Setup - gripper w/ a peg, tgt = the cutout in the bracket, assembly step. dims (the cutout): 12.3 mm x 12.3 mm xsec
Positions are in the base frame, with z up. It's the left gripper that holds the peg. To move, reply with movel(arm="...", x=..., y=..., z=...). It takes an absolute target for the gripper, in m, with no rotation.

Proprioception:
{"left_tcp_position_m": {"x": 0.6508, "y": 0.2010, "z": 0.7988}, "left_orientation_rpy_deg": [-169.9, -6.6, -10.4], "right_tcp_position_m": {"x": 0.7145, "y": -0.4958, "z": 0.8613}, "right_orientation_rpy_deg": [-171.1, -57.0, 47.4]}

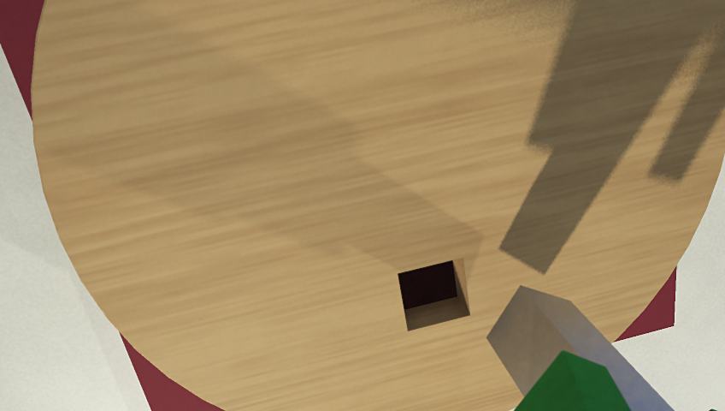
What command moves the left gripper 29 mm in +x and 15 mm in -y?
movel(arm="left", x=0.6798, y=0.1860, z=0.7988)

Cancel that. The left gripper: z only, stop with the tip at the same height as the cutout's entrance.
movel(arm="left", x=0.6508, y=0.2010, z=0.7895)

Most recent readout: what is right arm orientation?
[-171.1, -57.0, 47.4]
